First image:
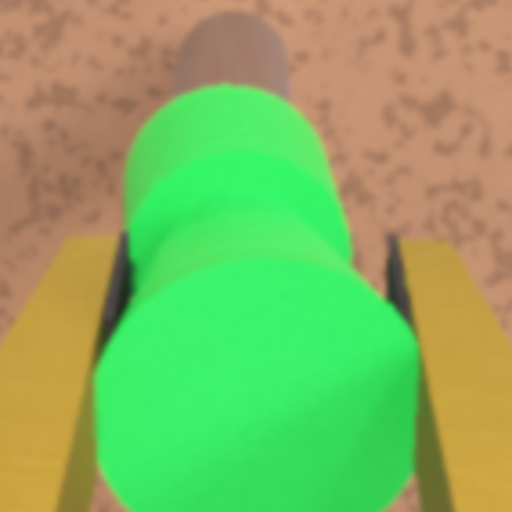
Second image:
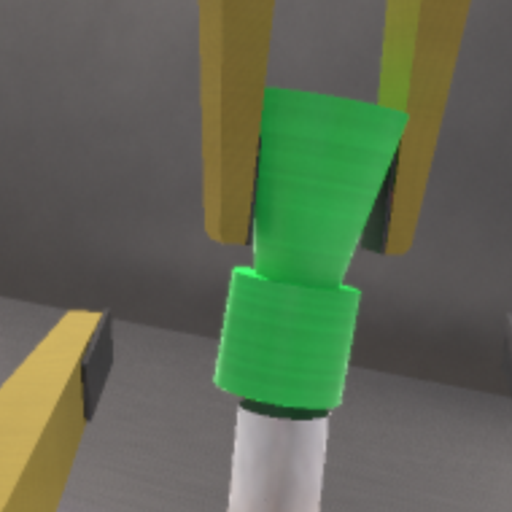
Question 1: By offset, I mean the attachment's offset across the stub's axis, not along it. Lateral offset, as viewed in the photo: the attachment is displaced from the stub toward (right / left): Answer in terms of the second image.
Left

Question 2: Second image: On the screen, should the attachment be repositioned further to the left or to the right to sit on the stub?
It should be repositioned further to the right.

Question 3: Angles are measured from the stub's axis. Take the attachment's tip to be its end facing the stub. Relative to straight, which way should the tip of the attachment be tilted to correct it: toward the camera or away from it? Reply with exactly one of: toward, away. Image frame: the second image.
away

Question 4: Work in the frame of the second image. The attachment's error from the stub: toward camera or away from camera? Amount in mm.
Away from camera, 4.8 mm.

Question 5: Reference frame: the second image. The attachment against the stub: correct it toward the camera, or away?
toward the camera

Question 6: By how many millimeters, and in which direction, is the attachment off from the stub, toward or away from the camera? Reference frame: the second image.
4.8 mm away from the camera

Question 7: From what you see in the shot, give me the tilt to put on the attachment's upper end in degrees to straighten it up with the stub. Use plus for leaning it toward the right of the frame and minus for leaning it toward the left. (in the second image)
-4°

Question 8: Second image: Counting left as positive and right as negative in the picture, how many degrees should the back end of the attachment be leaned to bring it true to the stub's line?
4°

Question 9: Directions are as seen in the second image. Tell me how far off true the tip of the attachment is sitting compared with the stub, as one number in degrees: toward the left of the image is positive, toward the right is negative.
4°
